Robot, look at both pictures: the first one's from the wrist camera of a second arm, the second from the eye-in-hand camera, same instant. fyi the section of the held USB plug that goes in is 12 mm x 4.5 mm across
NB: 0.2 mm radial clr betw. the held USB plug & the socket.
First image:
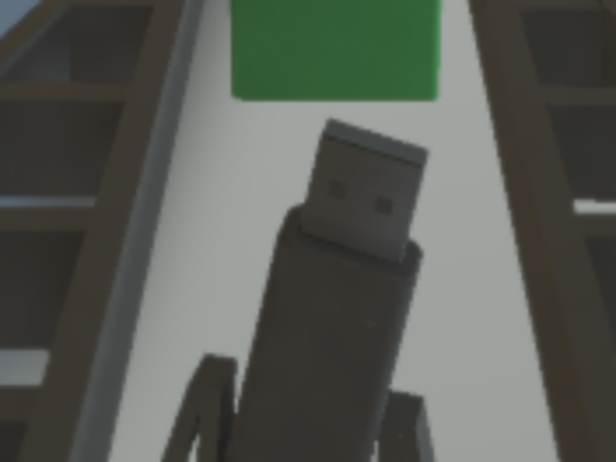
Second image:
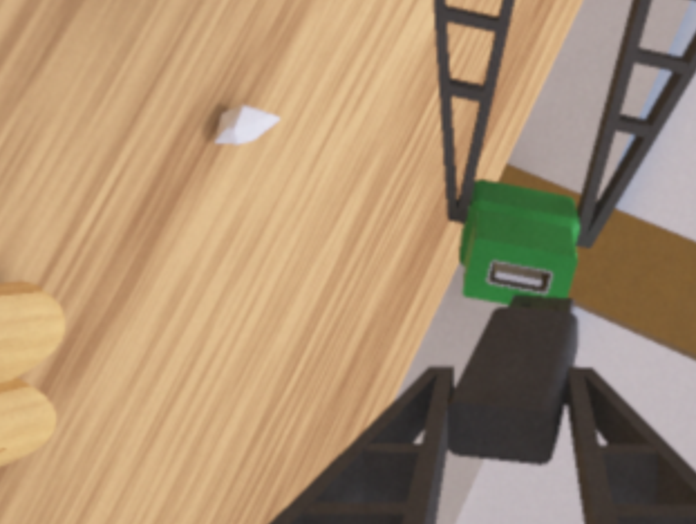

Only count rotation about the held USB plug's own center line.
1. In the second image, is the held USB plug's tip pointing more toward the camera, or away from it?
Away
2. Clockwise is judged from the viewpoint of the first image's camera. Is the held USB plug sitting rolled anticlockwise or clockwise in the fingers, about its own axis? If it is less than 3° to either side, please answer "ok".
ok
